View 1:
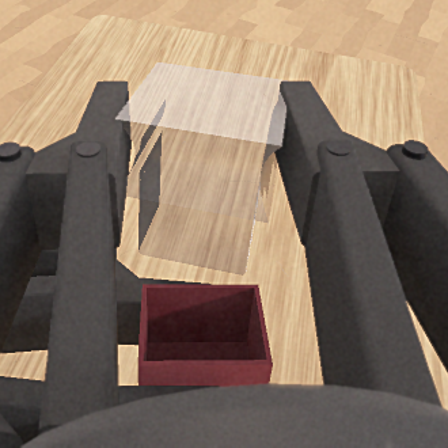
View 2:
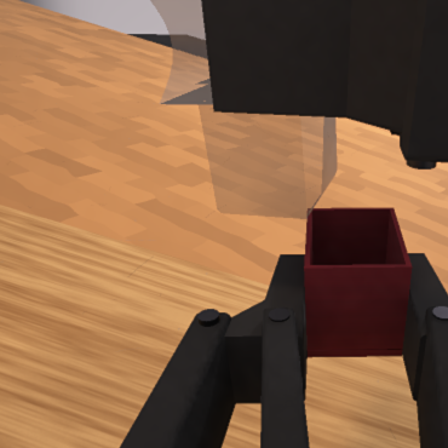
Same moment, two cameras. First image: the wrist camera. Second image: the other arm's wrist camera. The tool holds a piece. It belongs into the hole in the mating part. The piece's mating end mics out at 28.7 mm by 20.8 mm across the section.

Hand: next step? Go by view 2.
Twist the piece 15 deg counterclockwise, as seen from its tail end. Shift the piece 17.7 mm right and 0.6 mm away from the camera. Then slide it straight in.
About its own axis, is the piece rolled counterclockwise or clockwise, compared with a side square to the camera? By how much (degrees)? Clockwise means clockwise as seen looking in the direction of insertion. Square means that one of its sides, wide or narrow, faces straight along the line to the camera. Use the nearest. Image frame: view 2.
21 deg clockwise
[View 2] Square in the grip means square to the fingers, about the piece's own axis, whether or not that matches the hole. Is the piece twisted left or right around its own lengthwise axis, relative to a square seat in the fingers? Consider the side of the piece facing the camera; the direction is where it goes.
Left
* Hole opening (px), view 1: [202, 321]
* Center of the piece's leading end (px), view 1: [198, 240]
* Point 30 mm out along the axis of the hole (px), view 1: [209, 236]
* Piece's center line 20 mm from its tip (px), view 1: [203, 181]
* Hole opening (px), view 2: [353, 234]
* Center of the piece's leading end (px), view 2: [282, 193]
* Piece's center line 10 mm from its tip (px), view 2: [278, 152]
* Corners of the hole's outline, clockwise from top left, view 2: [311, 209], [389, 209], [405, 264], [309, 265]
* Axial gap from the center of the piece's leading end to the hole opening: 11.8 mm
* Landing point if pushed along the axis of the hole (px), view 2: [285, 236]
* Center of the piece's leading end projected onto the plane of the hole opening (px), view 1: [197, 270]
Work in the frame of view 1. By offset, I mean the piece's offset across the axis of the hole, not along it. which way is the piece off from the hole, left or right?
left
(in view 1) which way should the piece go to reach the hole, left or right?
right
